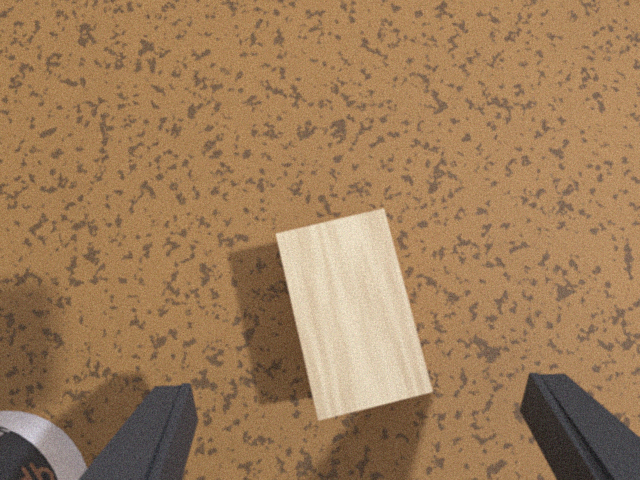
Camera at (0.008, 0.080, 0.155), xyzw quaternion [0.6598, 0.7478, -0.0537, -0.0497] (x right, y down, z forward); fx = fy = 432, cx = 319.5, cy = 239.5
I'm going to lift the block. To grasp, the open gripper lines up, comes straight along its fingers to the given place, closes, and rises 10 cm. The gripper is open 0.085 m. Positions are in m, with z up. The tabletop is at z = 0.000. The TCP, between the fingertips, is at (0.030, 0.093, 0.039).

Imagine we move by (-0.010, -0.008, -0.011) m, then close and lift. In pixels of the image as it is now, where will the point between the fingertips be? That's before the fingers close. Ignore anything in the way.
(333, 347)

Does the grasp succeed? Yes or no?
Yes

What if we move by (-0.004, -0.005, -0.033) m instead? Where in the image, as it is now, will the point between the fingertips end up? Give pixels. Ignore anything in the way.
(338, 360)

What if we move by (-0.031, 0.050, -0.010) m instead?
(541, 299)
